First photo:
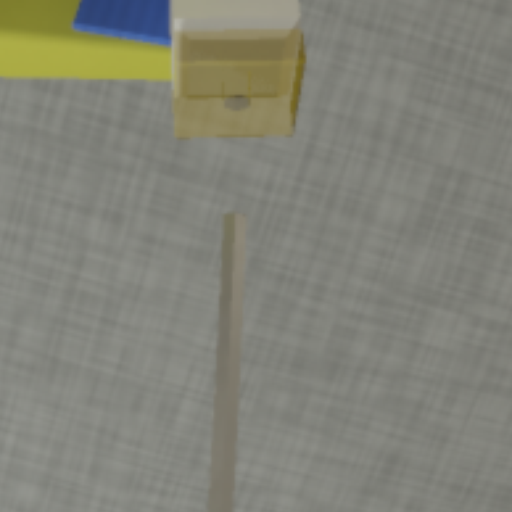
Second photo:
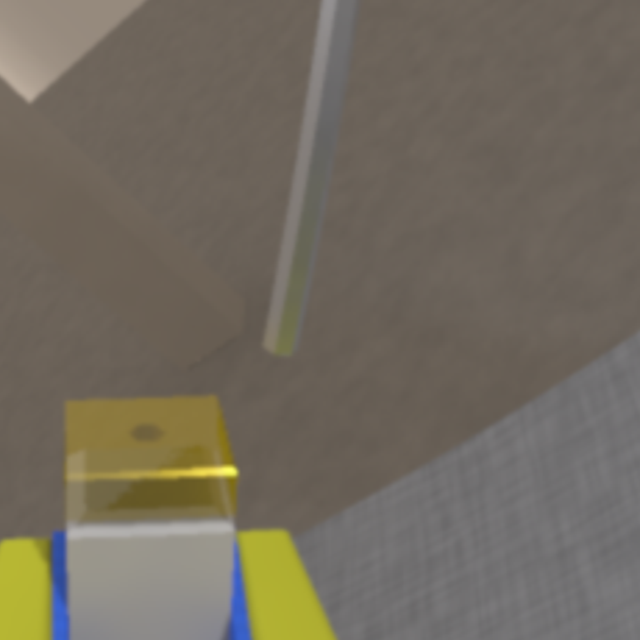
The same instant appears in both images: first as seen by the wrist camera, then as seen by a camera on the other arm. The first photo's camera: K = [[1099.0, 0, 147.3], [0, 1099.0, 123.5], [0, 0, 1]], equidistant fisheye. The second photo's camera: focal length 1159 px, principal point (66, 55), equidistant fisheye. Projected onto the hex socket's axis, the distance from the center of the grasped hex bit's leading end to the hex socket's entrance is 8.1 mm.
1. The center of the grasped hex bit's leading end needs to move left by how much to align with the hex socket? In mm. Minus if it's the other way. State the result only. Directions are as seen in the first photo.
-1.2
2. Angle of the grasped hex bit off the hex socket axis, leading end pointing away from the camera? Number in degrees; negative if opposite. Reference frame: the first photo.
-6
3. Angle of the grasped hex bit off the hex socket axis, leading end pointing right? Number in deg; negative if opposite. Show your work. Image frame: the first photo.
Leading end at (234, 216)
30 mm back along its center line: (222, 463)
If it were straight, that would be at (248, 456)
The difference has a component of 26.6 px left
At about 9.15 px/mm, that's 26.6 / 9.15 = 2.9 mm
Its tail end leans asin(2.9 / 30) = 6° that way, so its leading end points right
So: 6
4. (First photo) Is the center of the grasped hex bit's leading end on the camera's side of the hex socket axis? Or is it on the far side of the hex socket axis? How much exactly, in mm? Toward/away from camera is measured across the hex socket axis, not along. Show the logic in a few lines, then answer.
The first photo: leading end at (234, 216), hex socket at (237, 103)
The second photo: leading end at (279, 348), hex socket at (146, 432)
Let g be the gap along the axis, d the offset away from the first photo's camera, and s the offset to the right in the first photo
s ≈ -1.2 mm
In the first photo it looks 13.5 mm out along the axis: 0.82 g + 0.58 d = 13.5
In the second photo it looks 11.9 mm across the axis (right is positive): 0.99 d - 0.15 s = 11.9
Solving: g = 8.1 mm, d = 11.8 mm
So: 11.8 mm to the far side
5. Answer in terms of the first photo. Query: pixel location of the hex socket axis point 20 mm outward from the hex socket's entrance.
(248, 257)
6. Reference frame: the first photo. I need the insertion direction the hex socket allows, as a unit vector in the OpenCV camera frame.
[-0.01, -0.82, 0.57]
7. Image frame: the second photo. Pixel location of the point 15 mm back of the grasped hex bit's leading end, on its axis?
(309, 195)
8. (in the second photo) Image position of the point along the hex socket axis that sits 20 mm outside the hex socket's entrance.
(146, 228)
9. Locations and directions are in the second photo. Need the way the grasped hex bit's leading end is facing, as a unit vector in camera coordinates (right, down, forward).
[-0.10, 0.96, 0.27]
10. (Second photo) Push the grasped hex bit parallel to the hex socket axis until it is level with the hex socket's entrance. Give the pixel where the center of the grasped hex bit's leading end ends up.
(276, 427)
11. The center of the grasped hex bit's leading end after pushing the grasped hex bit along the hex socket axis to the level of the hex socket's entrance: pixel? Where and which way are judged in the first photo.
(231, 159)
